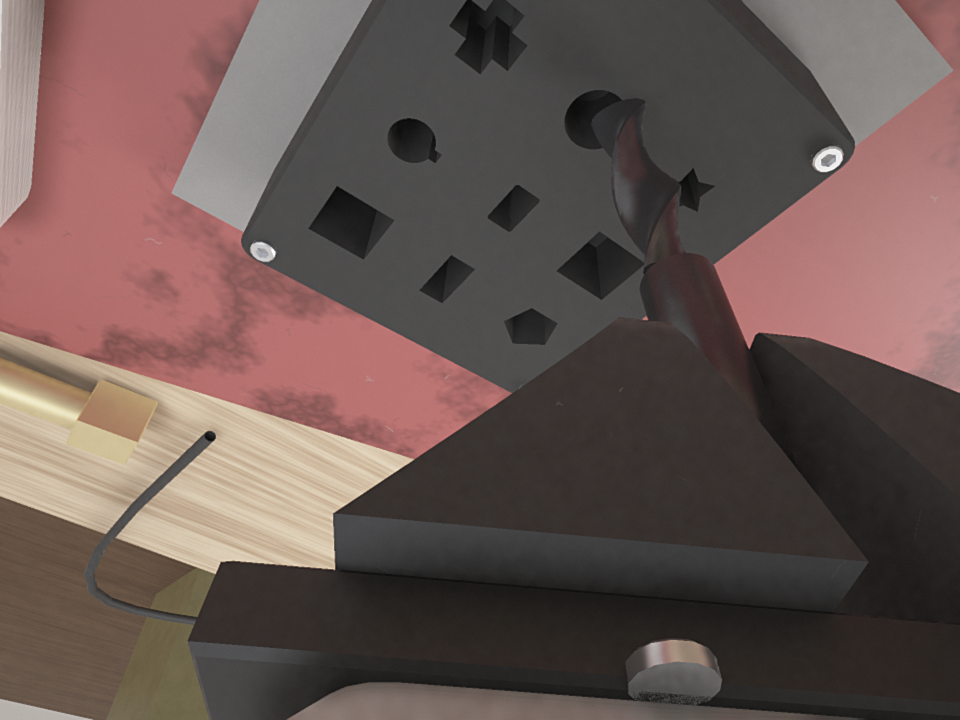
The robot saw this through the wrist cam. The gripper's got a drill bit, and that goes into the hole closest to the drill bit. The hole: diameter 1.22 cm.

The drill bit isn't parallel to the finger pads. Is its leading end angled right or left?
Left
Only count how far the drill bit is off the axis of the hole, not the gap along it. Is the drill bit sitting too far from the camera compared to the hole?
No
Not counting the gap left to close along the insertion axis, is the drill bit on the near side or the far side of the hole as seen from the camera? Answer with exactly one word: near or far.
near
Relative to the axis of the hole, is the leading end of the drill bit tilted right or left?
Left
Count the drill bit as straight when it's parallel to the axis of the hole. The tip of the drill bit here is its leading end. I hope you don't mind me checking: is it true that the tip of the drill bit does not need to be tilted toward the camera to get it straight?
Yes
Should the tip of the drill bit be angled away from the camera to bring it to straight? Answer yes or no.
yes
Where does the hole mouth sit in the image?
(596, 120)
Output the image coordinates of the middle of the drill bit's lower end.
(618, 113)
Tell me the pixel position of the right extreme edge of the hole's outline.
(628, 113)
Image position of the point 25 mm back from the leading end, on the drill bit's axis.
(646, 192)
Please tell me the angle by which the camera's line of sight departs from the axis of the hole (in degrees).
28
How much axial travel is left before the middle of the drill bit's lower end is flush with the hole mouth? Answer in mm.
4.6 mm
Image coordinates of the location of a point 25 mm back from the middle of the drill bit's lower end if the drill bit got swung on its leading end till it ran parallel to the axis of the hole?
(632, 190)
